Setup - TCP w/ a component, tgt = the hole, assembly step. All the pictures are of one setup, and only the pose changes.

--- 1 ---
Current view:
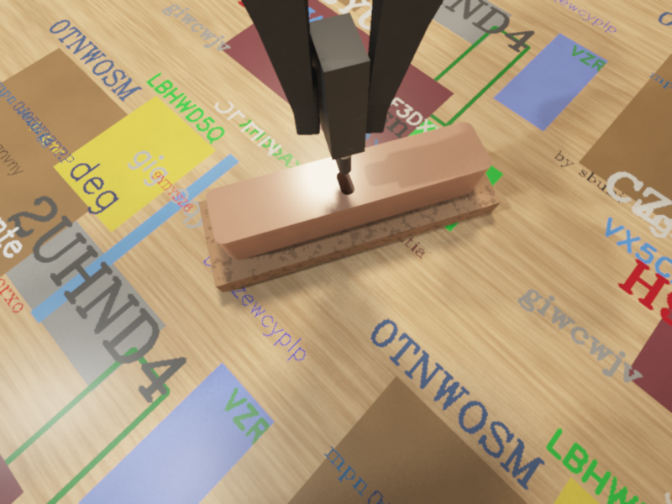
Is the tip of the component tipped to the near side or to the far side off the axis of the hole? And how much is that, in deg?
0°
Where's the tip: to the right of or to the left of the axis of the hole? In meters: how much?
0.0012 m left
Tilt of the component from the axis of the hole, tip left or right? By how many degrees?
3° right
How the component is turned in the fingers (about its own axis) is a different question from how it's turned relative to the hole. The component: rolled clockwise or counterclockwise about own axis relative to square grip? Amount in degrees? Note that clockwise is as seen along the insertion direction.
14° counterclockwise
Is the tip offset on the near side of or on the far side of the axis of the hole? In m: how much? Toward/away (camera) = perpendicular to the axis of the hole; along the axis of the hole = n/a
0.0007 m to the far side

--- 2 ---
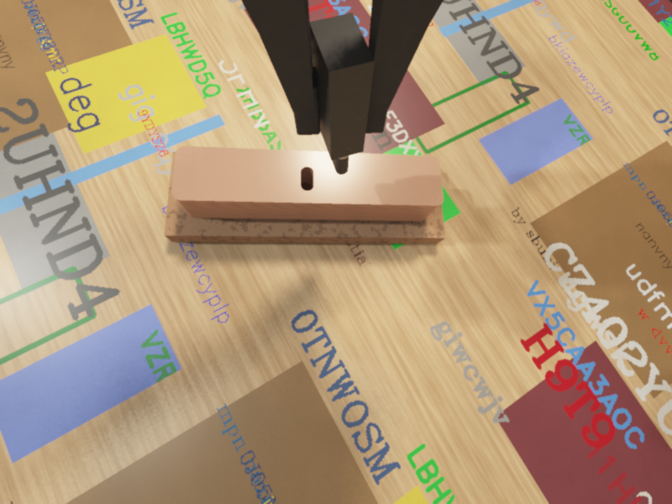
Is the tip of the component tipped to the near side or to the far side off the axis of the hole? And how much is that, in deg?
4° to the near side
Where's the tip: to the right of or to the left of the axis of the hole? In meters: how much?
0.0107 m right
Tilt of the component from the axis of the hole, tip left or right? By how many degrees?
8° right
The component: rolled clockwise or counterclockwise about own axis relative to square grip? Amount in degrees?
15° counterclockwise
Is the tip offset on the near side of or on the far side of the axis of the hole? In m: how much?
0.0025 m to the near side

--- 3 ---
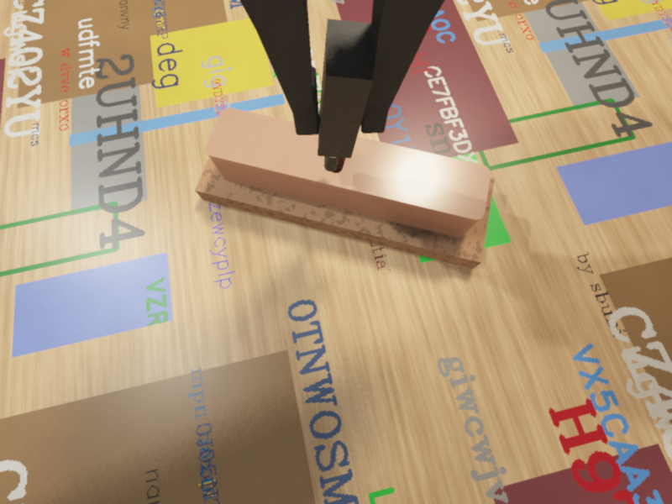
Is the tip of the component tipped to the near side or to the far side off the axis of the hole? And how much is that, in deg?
3° to the far side
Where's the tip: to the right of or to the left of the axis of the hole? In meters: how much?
0.0026 m left
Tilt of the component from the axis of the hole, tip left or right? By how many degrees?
7° left
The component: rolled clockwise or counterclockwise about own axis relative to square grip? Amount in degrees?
3° clockwise
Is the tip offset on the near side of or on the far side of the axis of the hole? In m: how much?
0.0061 m to the near side

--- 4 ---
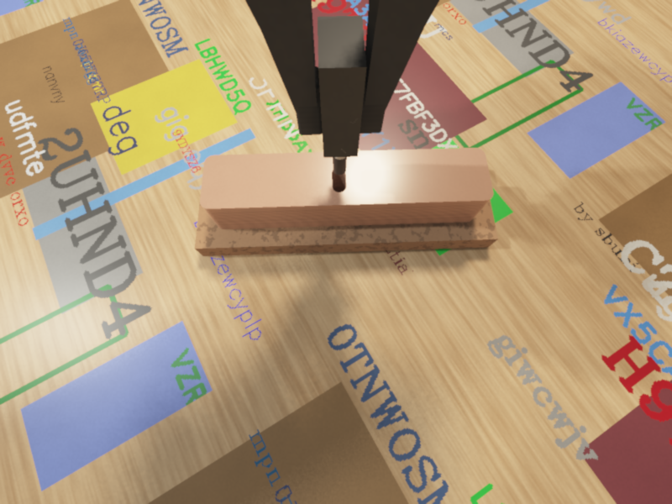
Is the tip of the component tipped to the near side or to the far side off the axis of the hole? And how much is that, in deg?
0°
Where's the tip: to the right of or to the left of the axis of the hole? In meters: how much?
0.0000 m
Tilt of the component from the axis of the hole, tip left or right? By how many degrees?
0°
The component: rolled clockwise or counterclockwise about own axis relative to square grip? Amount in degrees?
0°
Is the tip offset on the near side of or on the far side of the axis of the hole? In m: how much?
0.0000 m

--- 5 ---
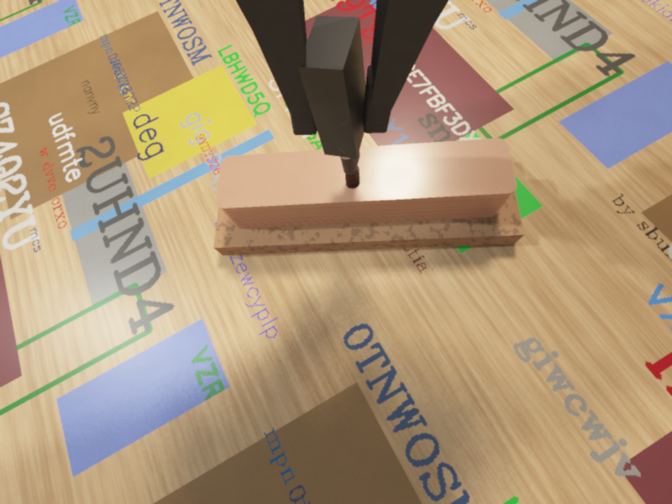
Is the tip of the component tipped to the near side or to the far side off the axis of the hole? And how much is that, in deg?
0°
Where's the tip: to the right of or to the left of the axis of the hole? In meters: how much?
0.0002 m right
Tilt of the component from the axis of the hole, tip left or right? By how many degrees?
3° right
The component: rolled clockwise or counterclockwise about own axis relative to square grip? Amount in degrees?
17° clockwise
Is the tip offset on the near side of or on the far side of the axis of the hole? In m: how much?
0.0003 m to the near side

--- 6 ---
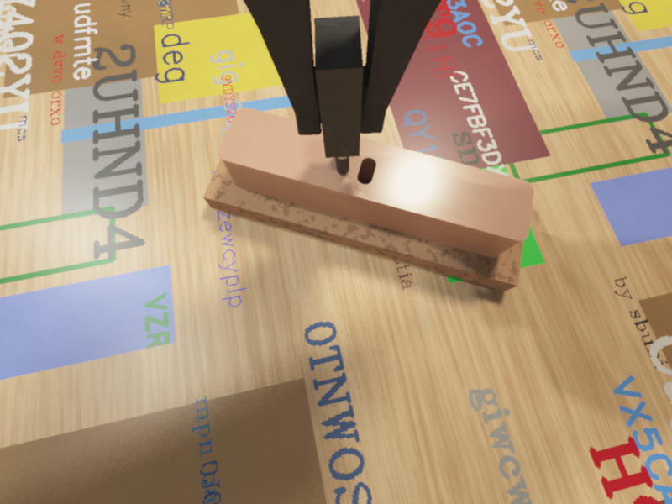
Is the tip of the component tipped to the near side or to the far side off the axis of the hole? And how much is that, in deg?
1° to the near side
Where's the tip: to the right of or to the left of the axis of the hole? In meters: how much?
0.0087 m left
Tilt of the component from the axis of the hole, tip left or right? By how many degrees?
4° right
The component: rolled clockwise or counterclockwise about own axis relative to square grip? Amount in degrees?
0°
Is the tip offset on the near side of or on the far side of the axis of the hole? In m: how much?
0.0016 m to the far side
